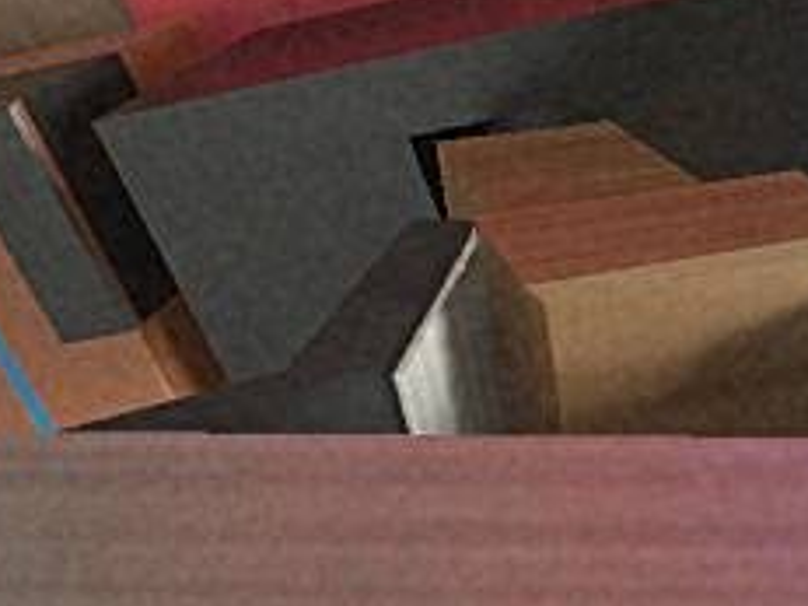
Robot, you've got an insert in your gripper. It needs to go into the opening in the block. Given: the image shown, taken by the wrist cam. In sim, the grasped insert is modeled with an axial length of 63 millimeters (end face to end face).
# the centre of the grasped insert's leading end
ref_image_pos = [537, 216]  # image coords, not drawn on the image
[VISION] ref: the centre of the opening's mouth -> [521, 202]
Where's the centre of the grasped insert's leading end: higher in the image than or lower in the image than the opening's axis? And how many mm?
0 mm
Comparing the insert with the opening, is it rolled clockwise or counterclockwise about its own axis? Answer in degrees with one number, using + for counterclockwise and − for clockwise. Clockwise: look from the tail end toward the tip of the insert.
-12
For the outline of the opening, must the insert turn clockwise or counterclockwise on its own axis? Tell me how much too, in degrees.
12° counterclockwise
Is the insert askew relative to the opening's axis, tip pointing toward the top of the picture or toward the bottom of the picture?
Down
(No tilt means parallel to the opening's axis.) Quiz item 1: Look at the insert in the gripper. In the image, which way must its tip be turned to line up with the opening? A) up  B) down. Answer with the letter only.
A
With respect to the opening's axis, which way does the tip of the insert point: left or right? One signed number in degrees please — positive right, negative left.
-27
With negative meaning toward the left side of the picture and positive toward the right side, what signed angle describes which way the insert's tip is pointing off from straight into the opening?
-27°
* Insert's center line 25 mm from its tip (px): [596, 280]
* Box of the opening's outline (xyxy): [407, 100, 629, 295]
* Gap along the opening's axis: 5 mm
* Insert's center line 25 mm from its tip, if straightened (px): [477, 311]
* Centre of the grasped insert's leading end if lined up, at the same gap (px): [510, 218]
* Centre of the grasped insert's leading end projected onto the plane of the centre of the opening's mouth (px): [547, 199]
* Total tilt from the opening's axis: 27°
